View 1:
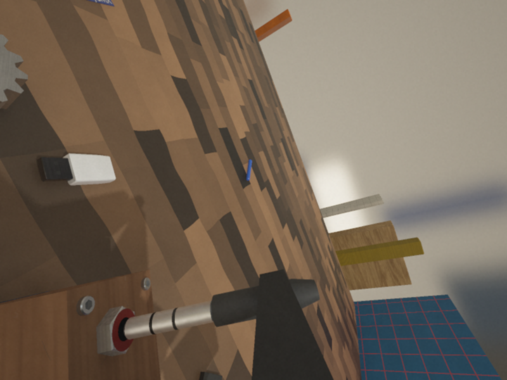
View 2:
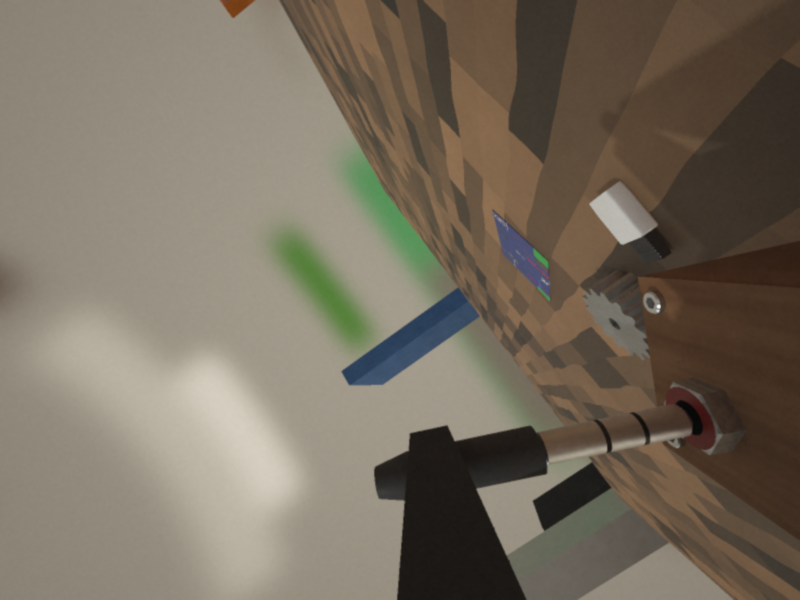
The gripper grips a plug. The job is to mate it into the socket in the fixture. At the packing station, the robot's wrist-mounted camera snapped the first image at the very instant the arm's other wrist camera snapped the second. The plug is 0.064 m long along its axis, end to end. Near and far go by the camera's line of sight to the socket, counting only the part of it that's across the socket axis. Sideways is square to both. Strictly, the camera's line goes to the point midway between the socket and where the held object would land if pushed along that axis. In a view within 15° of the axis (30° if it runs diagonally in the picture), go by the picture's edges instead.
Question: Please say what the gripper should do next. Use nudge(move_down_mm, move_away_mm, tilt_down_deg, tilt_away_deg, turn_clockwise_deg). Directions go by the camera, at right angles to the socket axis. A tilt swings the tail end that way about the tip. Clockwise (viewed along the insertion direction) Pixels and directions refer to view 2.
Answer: nudge(-0.1, 0.1, 0, 0, 0)
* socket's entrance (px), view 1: (124, 329)
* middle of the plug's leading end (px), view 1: (128, 328)
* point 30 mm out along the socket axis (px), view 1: (212, 310)
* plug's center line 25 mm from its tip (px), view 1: (201, 313)
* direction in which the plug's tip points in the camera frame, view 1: [-0.98, 0.22, 0.03]
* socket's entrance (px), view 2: (688, 417)
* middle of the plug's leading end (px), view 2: (683, 419)
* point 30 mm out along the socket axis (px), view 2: (542, 448)
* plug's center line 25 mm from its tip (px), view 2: (561, 444)
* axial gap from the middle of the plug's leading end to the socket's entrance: 0.11 cm
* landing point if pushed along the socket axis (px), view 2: (689, 417)
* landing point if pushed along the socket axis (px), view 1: (124, 329)
